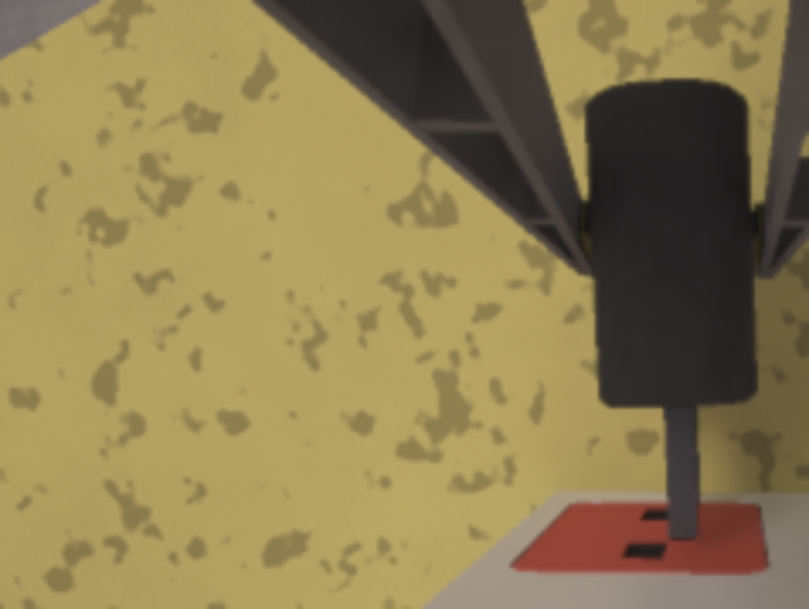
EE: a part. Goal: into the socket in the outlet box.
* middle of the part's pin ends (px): (687, 518)
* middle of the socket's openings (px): (652, 530)
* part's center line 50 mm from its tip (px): (673, 191)
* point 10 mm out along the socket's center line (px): (652, 467)
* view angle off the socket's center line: 76 degrees
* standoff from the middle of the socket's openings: 2.0 mm
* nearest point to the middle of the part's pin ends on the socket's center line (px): (652, 518)
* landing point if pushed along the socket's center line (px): (687, 530)
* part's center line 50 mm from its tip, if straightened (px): (684, 190)
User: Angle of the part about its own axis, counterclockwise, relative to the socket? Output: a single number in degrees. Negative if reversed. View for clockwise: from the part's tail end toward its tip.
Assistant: +2
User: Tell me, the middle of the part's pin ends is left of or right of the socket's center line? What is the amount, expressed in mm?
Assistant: right, 5.3 mm
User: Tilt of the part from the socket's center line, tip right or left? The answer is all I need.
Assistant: right
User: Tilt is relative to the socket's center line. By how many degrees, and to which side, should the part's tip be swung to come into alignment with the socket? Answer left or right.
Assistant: 2 degrees, left
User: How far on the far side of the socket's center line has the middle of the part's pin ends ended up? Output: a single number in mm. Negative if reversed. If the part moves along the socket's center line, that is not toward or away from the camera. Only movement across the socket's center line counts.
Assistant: -0.3
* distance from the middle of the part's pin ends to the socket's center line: 5.3 mm
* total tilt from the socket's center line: 2 degrees
